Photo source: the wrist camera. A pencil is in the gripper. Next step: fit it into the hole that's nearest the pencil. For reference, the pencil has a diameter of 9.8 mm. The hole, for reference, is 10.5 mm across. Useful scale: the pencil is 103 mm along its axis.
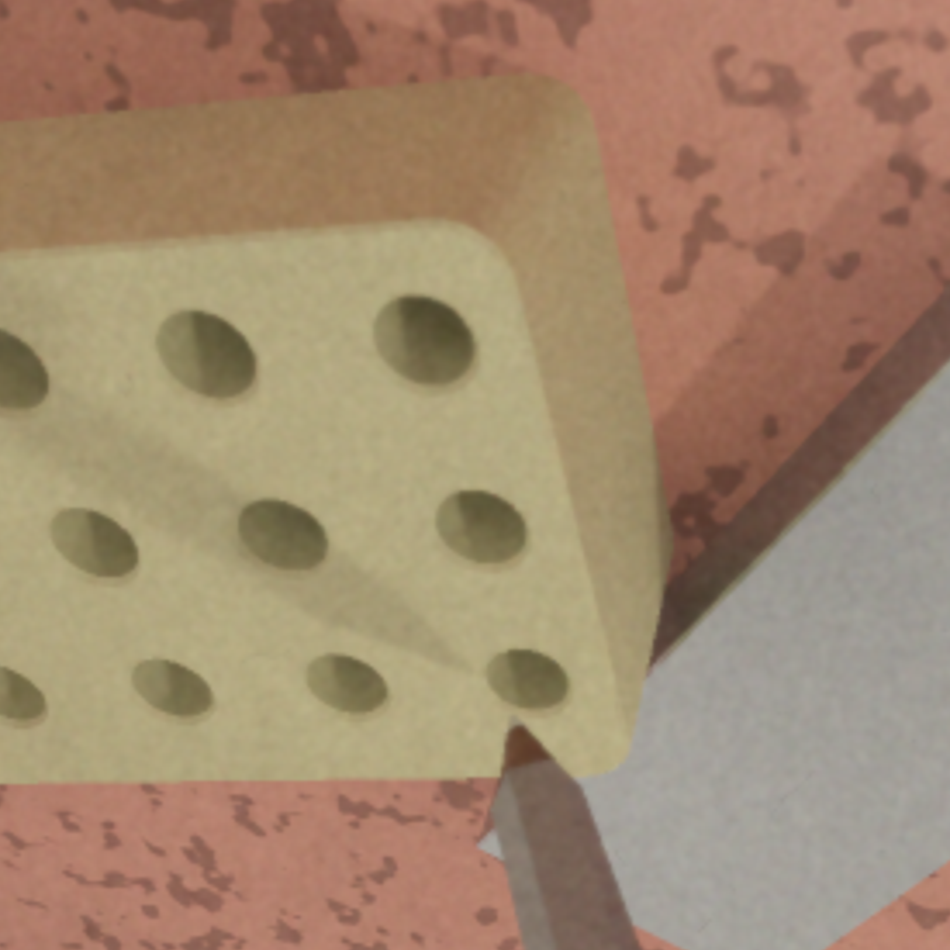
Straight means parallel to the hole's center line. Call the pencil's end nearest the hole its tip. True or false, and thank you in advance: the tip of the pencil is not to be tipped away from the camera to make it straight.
True

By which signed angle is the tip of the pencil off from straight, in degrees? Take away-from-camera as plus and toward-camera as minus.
+24°

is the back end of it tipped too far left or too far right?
right

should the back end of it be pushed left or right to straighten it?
left
